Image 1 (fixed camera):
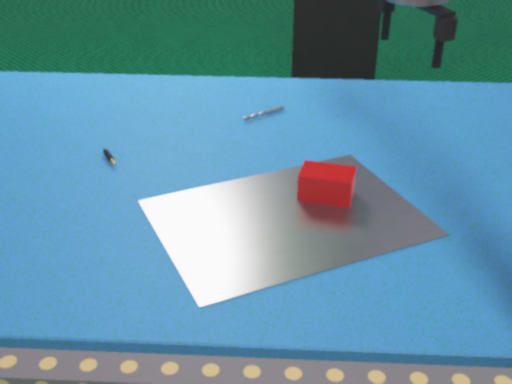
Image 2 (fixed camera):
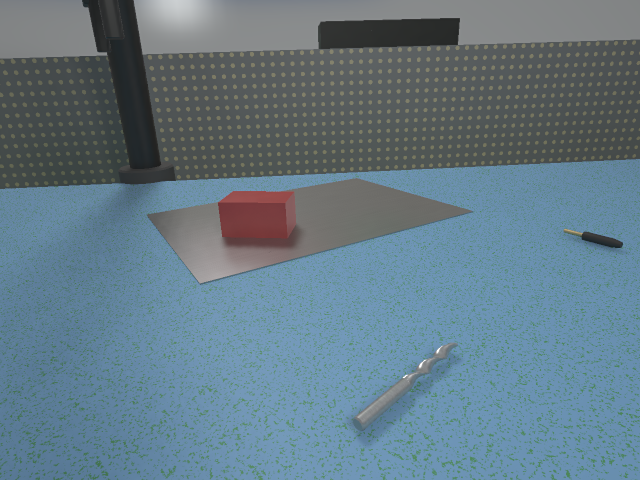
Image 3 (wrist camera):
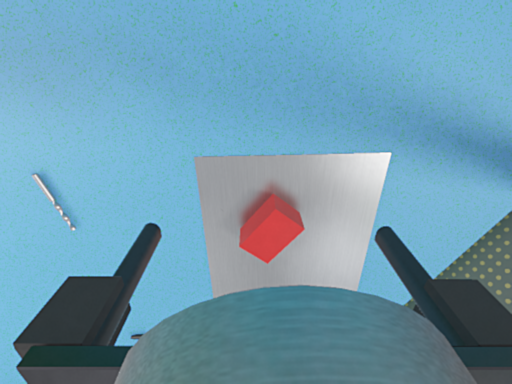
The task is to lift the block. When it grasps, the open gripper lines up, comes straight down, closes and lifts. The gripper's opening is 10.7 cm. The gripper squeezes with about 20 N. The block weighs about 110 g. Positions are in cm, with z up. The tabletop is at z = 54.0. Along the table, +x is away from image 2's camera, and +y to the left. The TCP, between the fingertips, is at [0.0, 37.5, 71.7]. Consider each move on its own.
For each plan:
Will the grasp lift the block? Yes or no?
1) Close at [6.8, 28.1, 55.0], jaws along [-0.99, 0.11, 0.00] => Yes
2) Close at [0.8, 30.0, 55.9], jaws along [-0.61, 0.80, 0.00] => No
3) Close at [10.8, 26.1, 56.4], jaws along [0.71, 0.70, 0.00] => No
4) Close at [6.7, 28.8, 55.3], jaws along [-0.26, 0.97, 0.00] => Yes
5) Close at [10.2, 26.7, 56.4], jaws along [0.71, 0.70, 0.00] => No
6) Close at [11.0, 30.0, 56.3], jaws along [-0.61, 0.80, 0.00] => No
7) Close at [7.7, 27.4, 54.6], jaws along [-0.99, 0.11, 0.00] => Yes
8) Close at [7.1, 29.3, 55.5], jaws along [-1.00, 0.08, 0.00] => Yes
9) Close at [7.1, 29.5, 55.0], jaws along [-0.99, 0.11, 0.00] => Yes
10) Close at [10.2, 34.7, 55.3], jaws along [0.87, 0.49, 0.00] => No
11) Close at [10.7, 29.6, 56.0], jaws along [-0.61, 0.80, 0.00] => No
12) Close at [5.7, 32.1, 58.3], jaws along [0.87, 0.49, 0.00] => No
